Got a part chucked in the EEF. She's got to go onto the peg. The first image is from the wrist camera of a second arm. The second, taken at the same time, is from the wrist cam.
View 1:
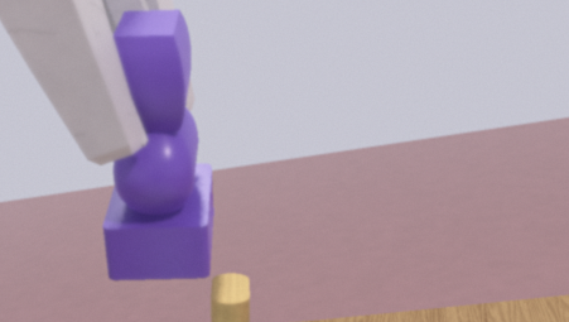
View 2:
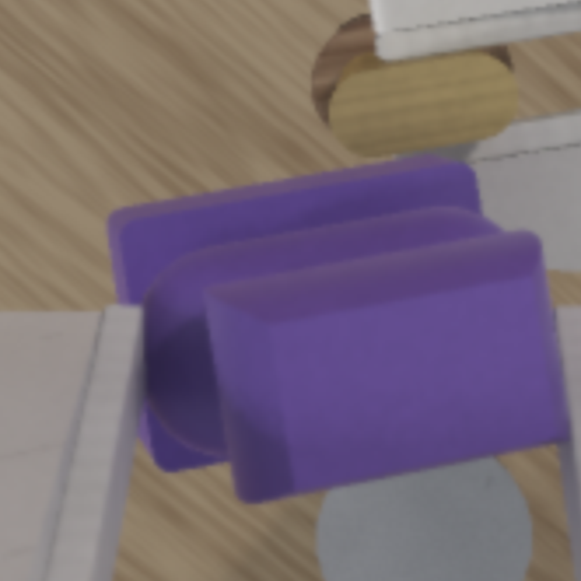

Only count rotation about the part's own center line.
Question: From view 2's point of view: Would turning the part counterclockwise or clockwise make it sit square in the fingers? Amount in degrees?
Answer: clockwise, 9 degrees
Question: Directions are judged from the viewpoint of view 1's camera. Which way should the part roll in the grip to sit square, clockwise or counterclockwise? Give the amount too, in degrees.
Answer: clockwise, 9 degrees
